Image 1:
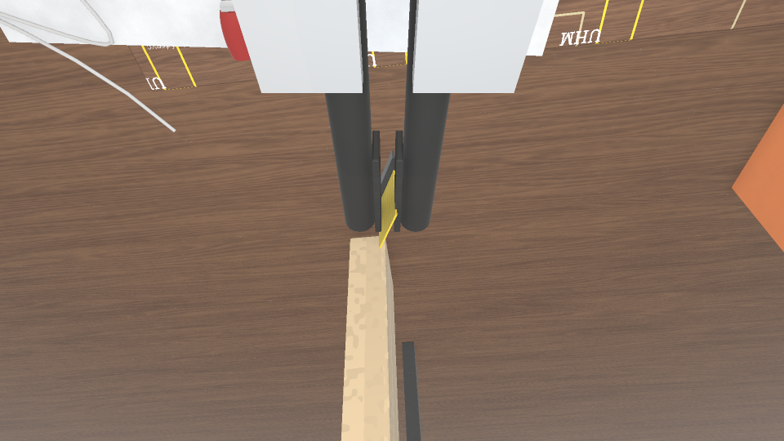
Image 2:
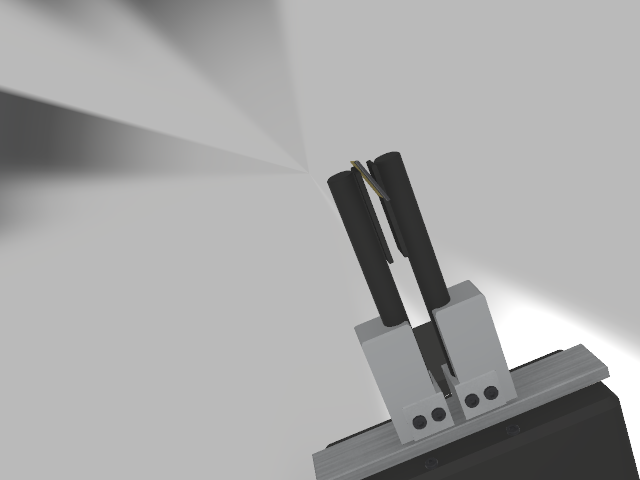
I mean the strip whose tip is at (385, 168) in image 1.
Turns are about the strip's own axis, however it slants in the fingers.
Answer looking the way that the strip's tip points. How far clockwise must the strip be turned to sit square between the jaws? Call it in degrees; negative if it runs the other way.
-18
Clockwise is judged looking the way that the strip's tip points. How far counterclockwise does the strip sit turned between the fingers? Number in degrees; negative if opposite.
-18
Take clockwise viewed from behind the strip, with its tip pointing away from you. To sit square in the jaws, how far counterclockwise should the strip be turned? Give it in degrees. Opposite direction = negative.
18
